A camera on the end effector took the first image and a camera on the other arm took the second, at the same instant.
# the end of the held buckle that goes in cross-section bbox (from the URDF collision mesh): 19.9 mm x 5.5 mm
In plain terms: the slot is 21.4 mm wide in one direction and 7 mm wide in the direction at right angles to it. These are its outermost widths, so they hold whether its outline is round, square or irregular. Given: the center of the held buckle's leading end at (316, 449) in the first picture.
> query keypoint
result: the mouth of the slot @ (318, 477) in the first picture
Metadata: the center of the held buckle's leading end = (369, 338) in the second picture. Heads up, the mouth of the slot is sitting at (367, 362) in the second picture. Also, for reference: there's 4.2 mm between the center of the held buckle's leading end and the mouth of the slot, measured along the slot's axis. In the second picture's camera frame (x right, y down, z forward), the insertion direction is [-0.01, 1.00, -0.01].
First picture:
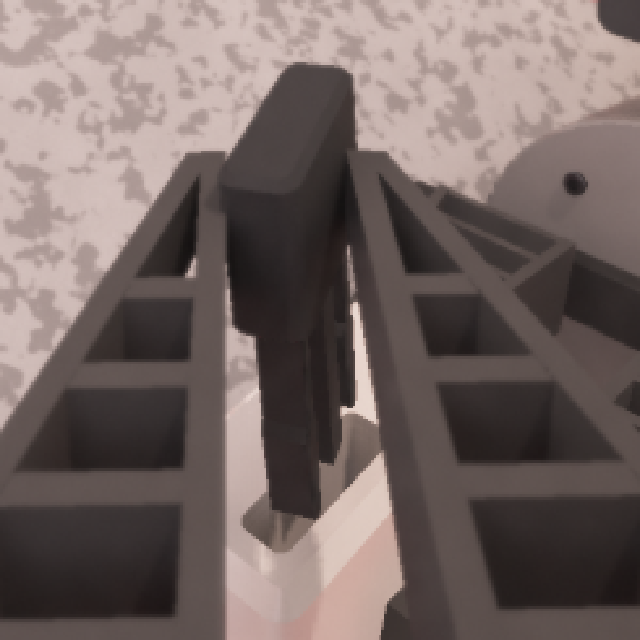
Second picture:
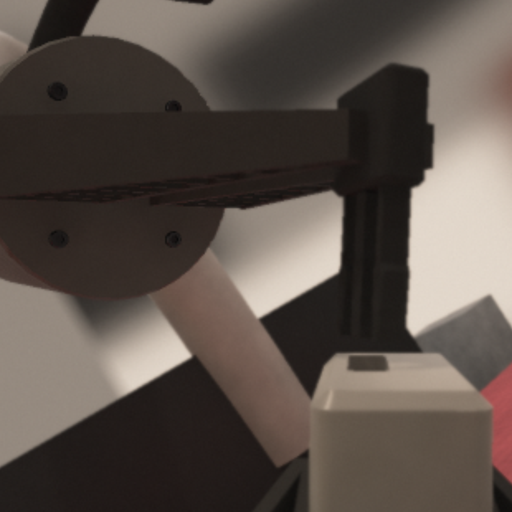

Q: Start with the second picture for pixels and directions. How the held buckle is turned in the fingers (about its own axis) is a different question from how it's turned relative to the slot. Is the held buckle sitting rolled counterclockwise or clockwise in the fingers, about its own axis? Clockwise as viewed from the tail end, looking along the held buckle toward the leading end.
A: Clockwise

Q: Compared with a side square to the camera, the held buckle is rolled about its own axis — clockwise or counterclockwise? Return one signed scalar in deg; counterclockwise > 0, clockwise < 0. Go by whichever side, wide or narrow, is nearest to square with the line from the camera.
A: 24

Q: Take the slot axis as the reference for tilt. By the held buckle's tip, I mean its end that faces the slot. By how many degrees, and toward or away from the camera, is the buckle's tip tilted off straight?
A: 2 degrees, toward the camera.

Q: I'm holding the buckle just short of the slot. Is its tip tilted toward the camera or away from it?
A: Toward the camera.

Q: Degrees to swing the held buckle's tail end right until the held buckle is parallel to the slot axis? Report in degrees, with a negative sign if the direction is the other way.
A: -2

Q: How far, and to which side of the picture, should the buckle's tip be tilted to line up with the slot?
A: 2° to the right

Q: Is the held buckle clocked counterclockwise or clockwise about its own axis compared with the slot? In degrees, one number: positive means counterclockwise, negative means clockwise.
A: 23

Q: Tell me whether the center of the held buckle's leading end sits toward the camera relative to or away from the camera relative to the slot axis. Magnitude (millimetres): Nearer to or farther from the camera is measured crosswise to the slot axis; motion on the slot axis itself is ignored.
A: Away, 0.1 mm
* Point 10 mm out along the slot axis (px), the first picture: (317, 411)
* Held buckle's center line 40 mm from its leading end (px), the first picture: (292, 156)
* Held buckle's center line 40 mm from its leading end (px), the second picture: (379, 110)
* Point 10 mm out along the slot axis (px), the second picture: (368, 304)
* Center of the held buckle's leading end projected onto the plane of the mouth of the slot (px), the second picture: (369, 362)
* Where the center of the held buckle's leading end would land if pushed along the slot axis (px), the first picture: (316, 477)
